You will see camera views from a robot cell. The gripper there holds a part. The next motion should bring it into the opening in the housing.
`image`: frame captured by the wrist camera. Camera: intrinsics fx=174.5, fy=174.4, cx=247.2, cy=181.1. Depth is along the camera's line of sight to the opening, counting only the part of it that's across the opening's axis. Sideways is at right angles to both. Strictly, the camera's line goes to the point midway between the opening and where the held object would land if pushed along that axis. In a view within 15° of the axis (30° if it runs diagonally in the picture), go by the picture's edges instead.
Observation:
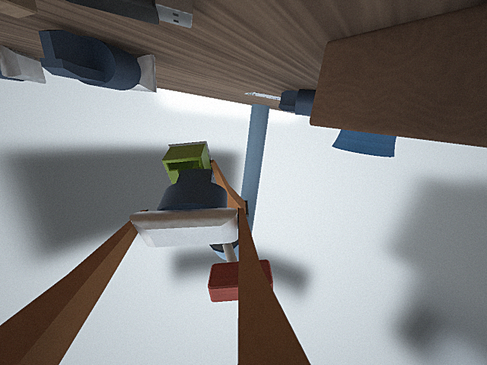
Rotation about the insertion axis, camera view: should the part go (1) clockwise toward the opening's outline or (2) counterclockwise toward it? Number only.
2

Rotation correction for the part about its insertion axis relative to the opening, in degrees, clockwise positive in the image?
-5

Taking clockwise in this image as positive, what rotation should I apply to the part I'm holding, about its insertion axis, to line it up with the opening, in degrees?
-5°

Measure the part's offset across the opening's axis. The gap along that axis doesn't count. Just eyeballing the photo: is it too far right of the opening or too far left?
It's too far right.

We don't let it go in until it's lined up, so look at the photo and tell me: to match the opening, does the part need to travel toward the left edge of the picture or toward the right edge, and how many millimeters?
Toward the left edge, 11 mm

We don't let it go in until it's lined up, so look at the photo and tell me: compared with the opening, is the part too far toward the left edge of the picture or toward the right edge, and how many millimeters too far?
Toward the right edge, 11 mm
